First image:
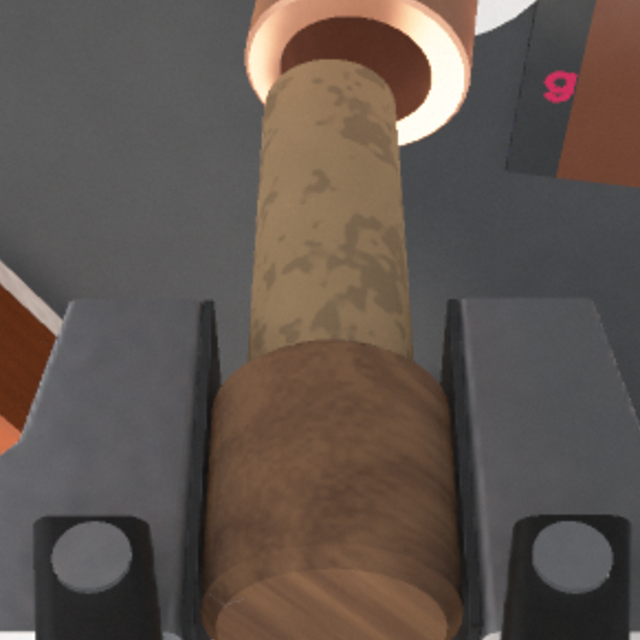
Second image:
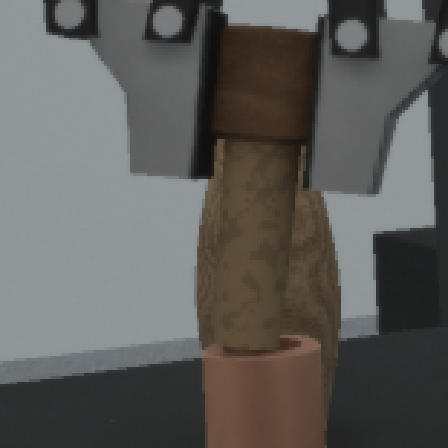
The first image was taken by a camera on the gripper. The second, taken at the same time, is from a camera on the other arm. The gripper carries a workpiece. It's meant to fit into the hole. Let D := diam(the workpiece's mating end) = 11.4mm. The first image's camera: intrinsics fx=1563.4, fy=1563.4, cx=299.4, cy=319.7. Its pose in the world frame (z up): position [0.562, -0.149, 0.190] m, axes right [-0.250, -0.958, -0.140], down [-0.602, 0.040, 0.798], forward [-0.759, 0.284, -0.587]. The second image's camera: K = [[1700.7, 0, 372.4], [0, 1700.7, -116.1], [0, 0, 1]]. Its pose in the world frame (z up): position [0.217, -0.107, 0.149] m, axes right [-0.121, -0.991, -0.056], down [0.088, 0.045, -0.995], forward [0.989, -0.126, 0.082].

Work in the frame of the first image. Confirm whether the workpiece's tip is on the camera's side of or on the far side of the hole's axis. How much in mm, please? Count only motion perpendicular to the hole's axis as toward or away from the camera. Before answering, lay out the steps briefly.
The first image: tip at (329, 110), hole at (355, 74)
The second image: tip at (244, 344), hole at (261, 345)
Let g be the gap along the axis, d the offset away from the first image's camera, and s the offset to the right in the first image
s ≈ -1.5 mm
In the first image it looks 3.2 mm out along the axis: 0.71 g + 0.71 d + 0.01 s = 3.2
In the second image it looks 0.4 mm out along the axis: 0.98 g - 0.17 d - 0.05 s = 0.4
Solving: g = 1.0 mm, d = 3.6 mm
Answer: Far side, 3.6 mm
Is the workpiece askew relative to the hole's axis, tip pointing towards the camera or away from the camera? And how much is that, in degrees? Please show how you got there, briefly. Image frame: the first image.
If it were straight, the workpiece would be seen about 46° from end-on
It's seen about 41° from end-on
Its back end leans 46 - 41 = 5° towards the camera, so its tip points away from the camera
Answer: Away, 5°
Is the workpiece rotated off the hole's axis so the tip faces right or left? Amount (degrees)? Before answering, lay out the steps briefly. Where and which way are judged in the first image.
Tip at (329, 110)
30 mm back along its center line: (330, 407)
If it were straight, that would be at (273, 425)
The difference has a component of 53.1 px right
At about 14.71 px/mm, that's 53.1 / 14.71 = 3.6 mm
Its back end leans asin(3.6 / 30) = 7° that way, so its tip points left
Answer: Left, 7°
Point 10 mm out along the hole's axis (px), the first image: (339, 168)
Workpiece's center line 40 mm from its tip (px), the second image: (269, 75)
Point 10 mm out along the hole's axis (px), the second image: (258, 278)
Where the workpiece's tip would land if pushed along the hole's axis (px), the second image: (244, 350)
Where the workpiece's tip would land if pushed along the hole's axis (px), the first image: (331, 102)
